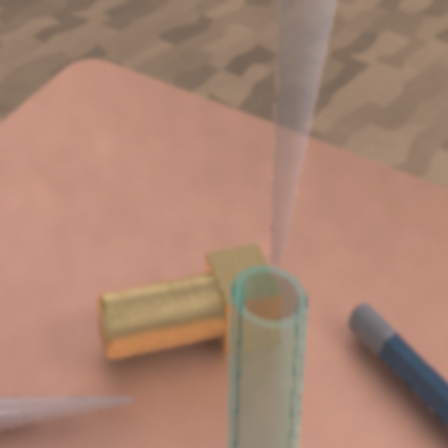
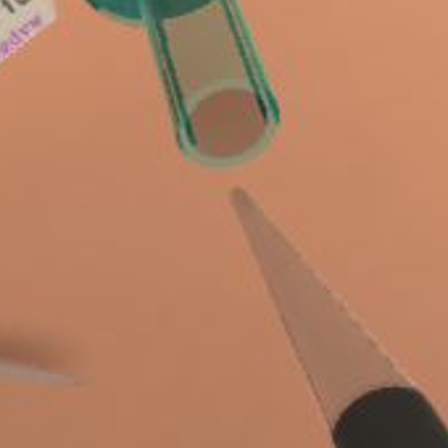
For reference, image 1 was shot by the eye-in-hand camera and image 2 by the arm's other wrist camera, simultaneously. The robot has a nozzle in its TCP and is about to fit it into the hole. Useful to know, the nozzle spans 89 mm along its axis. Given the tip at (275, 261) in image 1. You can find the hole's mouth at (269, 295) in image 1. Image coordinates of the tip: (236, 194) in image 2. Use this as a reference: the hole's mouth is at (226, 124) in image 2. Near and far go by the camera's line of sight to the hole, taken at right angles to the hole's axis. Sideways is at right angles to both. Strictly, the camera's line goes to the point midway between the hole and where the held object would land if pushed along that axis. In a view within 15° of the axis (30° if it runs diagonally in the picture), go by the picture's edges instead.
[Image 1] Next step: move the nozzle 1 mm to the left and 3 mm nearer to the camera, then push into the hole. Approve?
No. That move goes the wrong way. Tilt the nozzle's rear end 3° to the left and 7° nearer to the camera, pivoting on its tip. Shift the nozzle 1 mm to the left and 3 mm further from the camera. Then slide it straight in.
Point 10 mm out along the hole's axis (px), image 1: (271, 246)
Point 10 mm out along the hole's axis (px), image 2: (240, 166)
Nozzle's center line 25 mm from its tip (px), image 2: (300, 296)
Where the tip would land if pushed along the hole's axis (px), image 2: (222, 149)
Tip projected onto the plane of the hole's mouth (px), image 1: (273, 313)
